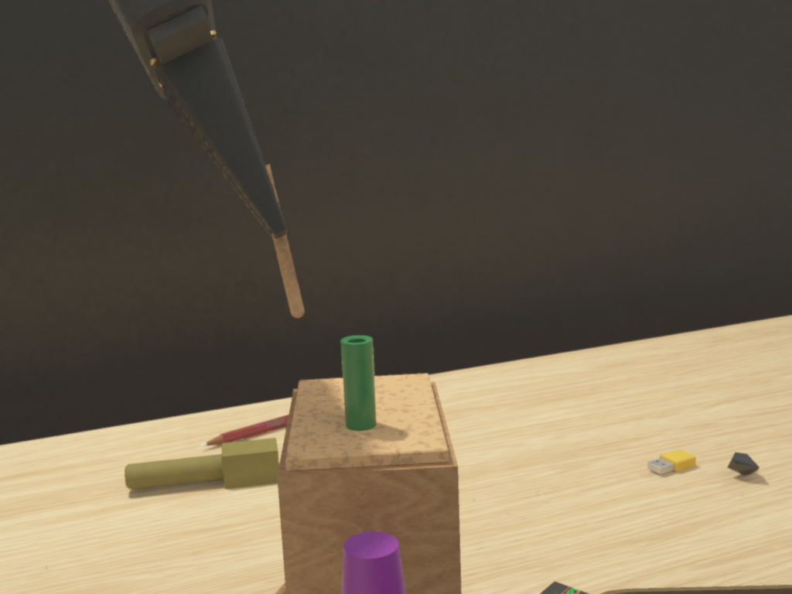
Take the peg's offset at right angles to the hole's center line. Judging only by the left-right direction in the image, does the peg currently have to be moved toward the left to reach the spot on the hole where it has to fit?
No
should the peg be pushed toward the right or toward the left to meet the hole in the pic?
toward the right
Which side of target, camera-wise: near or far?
Far.
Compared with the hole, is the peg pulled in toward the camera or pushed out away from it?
Pushed out
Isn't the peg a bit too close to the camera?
No
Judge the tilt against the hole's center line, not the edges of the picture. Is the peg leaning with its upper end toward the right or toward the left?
Its upper end is leaning toward the left.
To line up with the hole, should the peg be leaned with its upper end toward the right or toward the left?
Its upper end should be leaned toward the right.
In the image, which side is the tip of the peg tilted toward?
Right
